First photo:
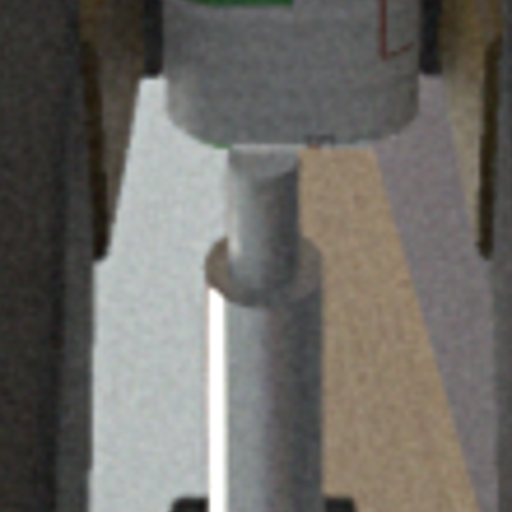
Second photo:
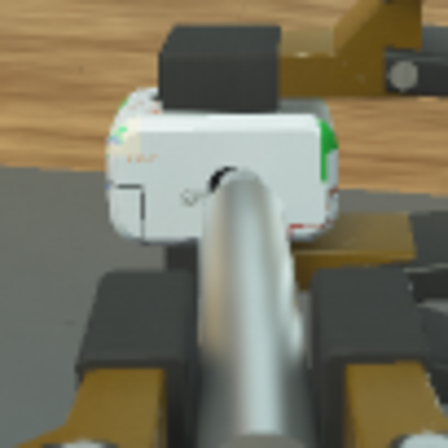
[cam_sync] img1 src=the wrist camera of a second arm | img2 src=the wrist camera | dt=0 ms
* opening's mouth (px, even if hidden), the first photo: (299, 48)
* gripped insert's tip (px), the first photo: (262, 156)
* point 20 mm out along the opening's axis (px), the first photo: (300, 226)
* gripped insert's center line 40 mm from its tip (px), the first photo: (266, 496)
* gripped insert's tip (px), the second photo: (241, 189)
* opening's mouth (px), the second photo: (230, 188)
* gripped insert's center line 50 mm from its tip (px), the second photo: (250, 338)
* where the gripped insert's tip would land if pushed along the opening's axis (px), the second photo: (240, 167)
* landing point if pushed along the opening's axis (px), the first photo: (261, 58)
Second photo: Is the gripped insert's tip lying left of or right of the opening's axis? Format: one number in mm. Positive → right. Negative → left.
1.7
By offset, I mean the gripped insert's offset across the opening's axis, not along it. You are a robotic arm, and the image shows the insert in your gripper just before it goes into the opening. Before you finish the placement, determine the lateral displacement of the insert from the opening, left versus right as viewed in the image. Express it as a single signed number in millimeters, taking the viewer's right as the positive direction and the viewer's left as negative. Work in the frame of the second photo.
+1.7 mm
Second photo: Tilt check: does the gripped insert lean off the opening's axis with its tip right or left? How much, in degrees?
left, 1 degree
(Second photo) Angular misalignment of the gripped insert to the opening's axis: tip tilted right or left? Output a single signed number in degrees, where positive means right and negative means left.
-1
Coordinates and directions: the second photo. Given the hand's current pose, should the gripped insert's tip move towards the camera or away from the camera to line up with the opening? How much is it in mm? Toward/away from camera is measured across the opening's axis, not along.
away, 3.7 mm
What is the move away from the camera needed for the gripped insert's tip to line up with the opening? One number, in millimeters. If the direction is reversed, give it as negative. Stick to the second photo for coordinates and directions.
3.7
